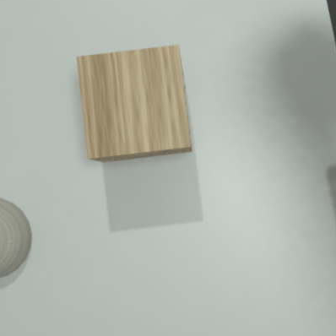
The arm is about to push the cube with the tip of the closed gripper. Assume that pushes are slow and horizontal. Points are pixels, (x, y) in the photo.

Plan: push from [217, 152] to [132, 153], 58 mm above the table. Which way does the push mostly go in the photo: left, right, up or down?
left

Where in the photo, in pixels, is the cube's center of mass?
[138, 107]

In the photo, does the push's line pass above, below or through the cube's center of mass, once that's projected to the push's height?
Below it

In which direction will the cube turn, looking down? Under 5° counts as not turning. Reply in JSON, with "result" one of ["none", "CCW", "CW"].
{"result": "CW"}
